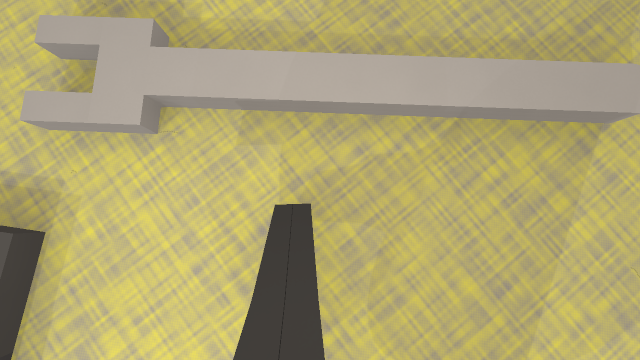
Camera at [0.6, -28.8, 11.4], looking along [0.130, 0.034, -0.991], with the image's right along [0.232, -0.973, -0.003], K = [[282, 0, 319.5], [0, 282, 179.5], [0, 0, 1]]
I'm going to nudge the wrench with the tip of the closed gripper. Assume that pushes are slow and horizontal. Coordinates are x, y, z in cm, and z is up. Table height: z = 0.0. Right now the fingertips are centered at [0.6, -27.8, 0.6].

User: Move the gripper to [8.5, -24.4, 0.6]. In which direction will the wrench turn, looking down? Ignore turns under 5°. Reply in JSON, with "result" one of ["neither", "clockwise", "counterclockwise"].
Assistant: {"result": "clockwise"}

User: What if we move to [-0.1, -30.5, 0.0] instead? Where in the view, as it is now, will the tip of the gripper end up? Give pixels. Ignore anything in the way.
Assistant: [359, 247]

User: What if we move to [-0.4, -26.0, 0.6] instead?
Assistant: [243, 228]
